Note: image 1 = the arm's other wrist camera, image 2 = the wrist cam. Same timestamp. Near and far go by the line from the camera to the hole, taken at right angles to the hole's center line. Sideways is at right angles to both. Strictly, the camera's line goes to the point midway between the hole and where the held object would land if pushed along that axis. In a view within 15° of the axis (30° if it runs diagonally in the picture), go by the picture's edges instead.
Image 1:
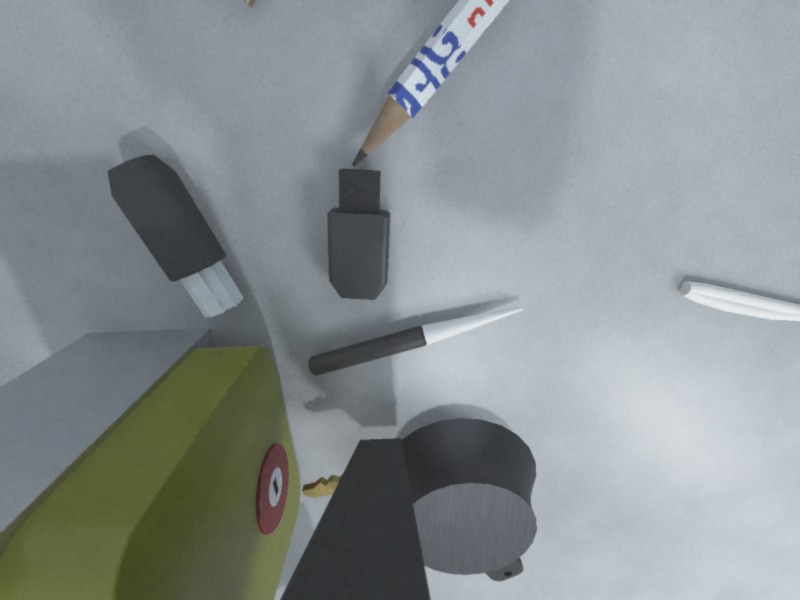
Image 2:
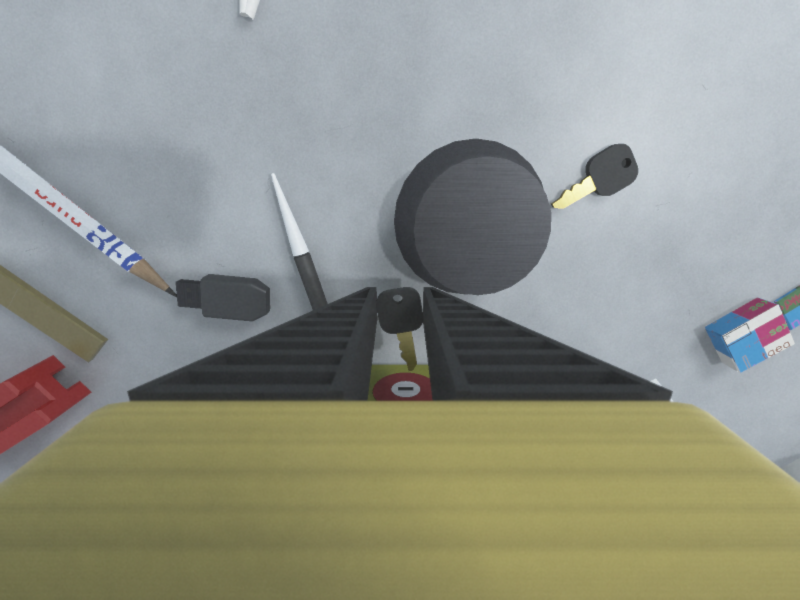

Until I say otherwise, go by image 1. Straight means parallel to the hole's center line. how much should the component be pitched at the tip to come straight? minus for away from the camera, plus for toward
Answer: +6.8°

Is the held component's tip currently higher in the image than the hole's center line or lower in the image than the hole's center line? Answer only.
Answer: Lower

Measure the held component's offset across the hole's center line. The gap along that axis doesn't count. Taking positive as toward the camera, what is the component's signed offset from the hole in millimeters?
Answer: -1.6 mm

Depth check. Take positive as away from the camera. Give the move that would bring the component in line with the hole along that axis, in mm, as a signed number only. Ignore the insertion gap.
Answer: -1.6
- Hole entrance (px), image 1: x=275, y=486
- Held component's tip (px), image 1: x=303, y=489
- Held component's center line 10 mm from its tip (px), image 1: x=330, y=485
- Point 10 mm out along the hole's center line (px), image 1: x=303, y=485
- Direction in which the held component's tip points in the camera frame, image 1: [-0.98, 0.21, 0.08]
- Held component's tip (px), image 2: x=410, y=369
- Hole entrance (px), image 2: x=405, y=388
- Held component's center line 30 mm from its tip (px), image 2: x=398, y=303
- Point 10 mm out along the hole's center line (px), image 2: x=405, y=368
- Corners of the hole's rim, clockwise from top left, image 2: x=398, y=387, x=413, y=387, x=413, y=390, x=398, y=390
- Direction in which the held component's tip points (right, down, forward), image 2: [0.17, 0.94, 0.31]
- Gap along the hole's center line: 9.6 mm
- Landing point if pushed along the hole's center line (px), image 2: x=410, y=388
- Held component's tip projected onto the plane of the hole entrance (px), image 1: x=276, y=490

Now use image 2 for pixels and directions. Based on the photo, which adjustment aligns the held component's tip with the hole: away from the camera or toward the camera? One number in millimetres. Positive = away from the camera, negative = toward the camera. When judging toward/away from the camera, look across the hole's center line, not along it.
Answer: -0.1

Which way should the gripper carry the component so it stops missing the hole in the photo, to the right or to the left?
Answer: It should carry it to the left.

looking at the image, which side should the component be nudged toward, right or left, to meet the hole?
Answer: left
